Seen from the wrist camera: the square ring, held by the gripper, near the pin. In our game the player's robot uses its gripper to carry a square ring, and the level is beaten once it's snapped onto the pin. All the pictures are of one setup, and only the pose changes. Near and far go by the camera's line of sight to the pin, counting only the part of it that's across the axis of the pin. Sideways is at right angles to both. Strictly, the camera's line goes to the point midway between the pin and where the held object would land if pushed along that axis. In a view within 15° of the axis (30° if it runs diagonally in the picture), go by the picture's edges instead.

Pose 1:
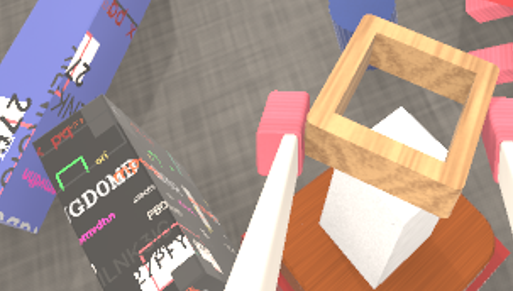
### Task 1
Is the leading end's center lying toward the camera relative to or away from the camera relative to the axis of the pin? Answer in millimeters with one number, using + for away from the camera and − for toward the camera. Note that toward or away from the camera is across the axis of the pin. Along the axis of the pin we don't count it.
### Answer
-7.0
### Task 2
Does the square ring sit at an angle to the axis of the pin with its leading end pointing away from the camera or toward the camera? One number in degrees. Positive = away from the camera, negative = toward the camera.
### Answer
1
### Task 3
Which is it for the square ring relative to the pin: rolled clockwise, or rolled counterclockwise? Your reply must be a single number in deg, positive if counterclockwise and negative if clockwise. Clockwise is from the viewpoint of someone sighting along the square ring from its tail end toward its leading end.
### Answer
24
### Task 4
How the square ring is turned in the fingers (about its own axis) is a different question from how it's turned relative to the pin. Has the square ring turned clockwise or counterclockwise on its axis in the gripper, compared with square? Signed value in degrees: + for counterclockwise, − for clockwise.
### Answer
-21
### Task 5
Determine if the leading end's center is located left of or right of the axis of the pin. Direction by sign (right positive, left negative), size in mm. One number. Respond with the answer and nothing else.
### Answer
-4.2
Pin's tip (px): (402,160)
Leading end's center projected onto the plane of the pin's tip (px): (379,176)

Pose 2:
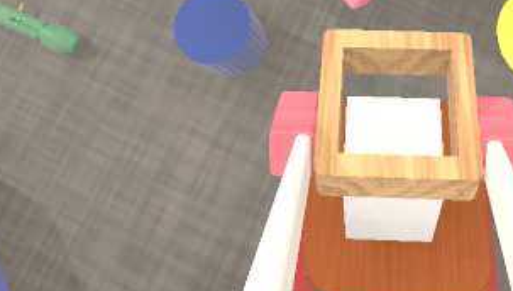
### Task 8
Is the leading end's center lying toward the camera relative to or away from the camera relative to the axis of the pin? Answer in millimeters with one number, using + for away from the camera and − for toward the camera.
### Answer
0.0
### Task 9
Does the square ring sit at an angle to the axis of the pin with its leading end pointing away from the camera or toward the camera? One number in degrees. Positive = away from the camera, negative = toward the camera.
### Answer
0
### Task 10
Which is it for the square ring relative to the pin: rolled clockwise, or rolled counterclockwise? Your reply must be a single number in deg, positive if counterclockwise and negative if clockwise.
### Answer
0
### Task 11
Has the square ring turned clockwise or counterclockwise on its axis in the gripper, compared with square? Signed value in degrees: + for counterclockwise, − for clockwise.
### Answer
0
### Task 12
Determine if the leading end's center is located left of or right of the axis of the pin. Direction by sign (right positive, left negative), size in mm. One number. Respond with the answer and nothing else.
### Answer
0.0
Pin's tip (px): (393,142)
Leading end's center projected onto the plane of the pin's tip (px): (393,142)
